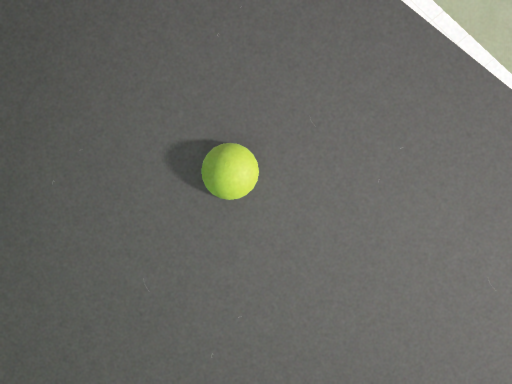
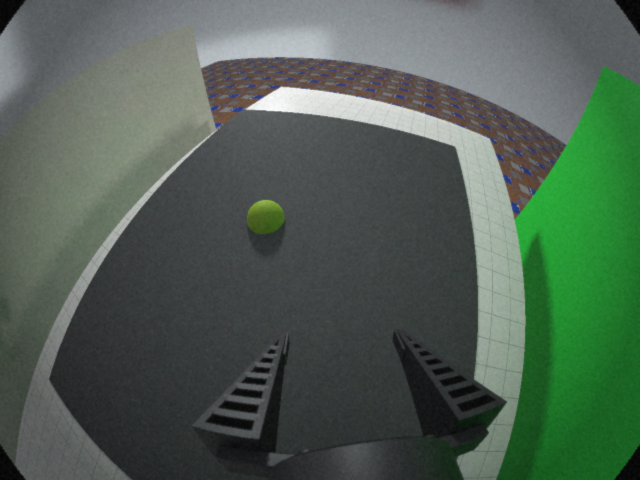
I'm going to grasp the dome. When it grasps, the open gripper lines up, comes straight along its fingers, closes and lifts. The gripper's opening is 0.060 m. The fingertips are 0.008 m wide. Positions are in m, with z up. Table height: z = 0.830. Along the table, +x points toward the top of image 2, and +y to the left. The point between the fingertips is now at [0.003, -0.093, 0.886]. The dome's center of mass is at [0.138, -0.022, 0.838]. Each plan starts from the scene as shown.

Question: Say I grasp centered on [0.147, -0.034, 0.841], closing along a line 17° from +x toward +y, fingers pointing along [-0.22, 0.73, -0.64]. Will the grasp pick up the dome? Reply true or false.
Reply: false

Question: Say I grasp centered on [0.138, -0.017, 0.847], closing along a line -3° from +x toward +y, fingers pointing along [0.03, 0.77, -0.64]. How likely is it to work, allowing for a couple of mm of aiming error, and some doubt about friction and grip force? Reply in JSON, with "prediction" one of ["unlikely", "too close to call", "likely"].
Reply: {"prediction": "unlikely"}

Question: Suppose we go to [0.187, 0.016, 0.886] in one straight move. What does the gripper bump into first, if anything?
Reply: Nothing

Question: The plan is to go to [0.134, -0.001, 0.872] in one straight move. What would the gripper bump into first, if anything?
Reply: Nothing
